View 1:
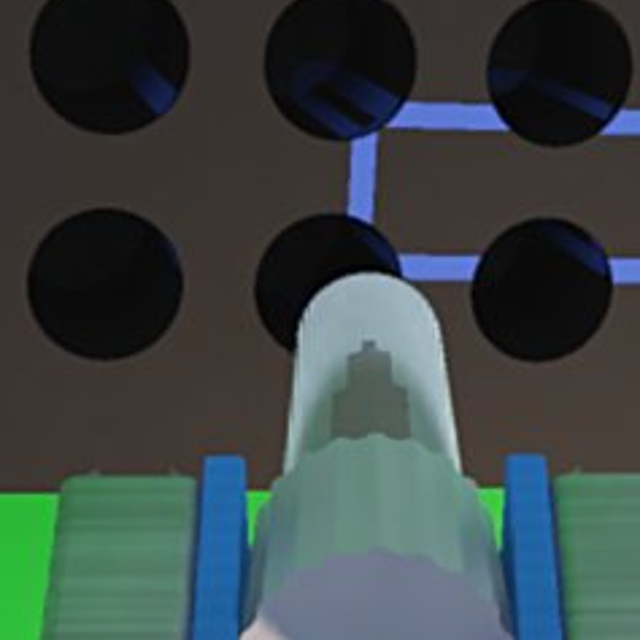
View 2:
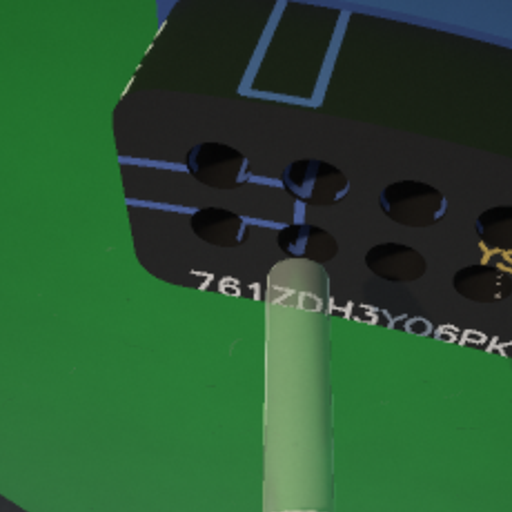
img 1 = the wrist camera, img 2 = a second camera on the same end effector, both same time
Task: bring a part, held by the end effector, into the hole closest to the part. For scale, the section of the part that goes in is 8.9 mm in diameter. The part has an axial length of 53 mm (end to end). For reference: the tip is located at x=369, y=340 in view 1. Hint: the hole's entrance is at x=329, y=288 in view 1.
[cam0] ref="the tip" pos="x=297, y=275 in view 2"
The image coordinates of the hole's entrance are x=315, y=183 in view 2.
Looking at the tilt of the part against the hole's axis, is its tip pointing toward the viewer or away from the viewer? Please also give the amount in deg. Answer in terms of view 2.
2° away
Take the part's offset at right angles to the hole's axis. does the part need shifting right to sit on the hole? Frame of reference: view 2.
no
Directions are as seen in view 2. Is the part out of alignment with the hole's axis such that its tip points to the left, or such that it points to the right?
left
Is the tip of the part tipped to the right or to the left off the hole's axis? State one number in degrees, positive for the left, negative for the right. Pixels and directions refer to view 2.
12
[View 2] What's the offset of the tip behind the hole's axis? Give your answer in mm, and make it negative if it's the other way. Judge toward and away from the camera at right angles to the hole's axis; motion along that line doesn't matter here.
1
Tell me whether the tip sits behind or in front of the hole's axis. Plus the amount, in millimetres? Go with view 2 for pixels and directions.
1 mm behind
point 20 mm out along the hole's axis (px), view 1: x=392, y=357
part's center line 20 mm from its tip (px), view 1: x=371, y=434
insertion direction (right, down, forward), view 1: [-0.23, -0.30, 0.93]
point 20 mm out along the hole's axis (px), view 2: x=287, y=281
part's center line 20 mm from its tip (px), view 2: x=298, y=395
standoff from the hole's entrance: 18 mm
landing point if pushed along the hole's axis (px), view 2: x=321, y=187
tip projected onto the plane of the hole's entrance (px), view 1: x=314, y=279
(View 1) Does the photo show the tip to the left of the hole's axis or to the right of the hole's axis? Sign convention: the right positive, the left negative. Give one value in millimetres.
-1
